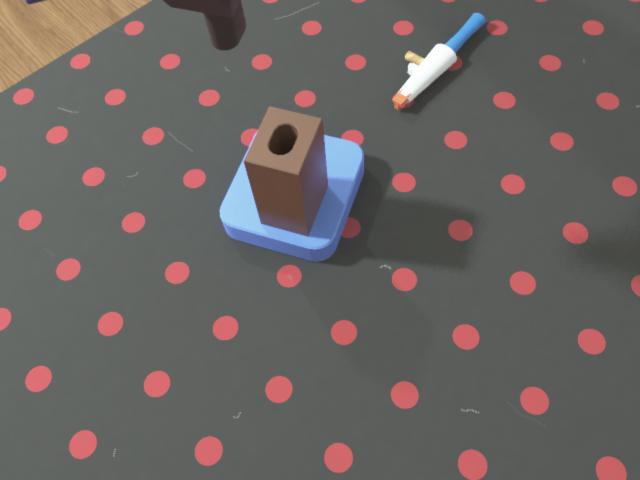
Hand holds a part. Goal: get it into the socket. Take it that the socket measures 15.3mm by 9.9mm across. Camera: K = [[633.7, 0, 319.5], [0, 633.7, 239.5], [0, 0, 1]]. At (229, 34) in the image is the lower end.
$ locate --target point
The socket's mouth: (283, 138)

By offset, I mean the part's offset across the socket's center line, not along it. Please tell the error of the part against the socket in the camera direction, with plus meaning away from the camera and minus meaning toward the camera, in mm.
+3 mm
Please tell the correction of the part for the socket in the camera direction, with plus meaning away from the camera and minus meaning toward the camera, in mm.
-3 mm
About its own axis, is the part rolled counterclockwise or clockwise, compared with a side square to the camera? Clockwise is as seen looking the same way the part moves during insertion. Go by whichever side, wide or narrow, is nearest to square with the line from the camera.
Clockwise
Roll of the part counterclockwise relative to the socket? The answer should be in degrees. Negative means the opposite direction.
1
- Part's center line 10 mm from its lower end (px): (222, 9)
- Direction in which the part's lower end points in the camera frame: [0.07, 0.47, 0.88]
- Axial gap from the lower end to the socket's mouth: 54 mm
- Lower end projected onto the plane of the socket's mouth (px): (254, 138)
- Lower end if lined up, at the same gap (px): (265, 34)
